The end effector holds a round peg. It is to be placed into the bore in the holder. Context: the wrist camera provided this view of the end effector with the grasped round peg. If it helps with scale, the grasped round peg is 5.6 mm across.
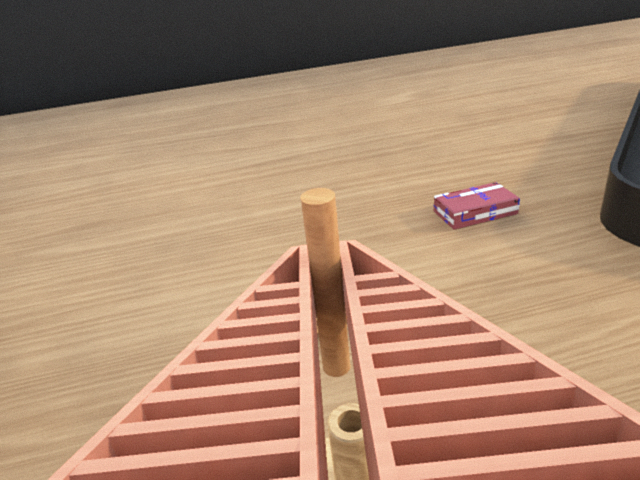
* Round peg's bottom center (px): [336, 366]
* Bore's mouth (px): [351, 421]
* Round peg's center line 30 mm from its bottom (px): [323, 243]
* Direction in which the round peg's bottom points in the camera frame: [0.09, 0.84, 0.54]
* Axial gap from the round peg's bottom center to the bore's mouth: 14.1 mm
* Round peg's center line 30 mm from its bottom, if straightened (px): [322, 240]
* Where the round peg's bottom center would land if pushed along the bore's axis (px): [341, 413]

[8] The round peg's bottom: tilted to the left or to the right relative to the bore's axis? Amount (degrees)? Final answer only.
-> 0°

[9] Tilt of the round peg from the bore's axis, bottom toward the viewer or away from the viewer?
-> Away

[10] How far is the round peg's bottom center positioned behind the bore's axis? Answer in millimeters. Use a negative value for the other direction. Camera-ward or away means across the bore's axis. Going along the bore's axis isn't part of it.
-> 2.2

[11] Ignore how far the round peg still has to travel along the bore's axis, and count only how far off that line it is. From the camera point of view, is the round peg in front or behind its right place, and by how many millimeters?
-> Behind, 2.2 mm
